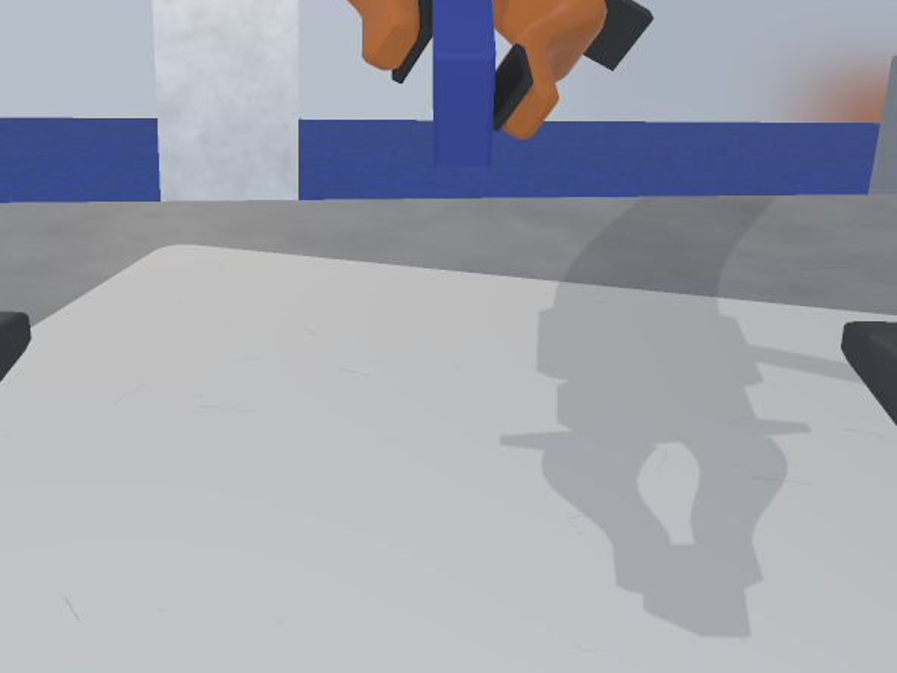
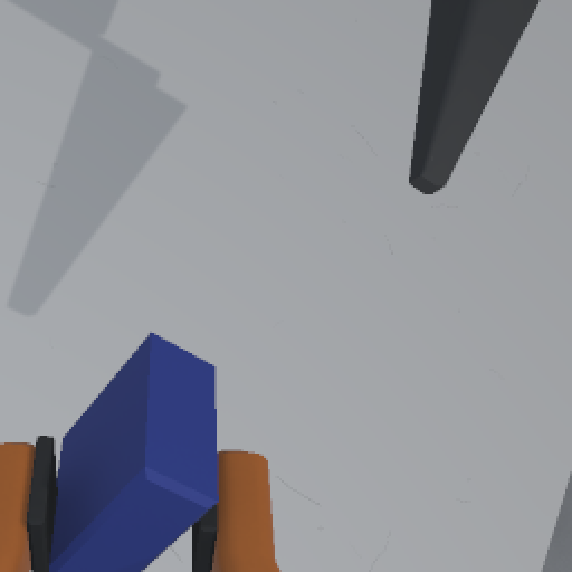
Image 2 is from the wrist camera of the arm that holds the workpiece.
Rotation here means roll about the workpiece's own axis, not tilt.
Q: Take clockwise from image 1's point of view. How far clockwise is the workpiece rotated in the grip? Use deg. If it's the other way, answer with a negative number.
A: -31
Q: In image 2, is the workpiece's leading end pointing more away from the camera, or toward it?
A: Away
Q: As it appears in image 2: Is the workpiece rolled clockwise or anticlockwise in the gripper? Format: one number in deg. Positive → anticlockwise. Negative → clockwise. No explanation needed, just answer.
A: -31
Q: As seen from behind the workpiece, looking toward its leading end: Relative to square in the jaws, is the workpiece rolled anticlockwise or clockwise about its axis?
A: Clockwise
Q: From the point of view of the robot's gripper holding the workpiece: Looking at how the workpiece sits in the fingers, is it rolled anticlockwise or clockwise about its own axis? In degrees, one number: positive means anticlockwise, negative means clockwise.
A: -31
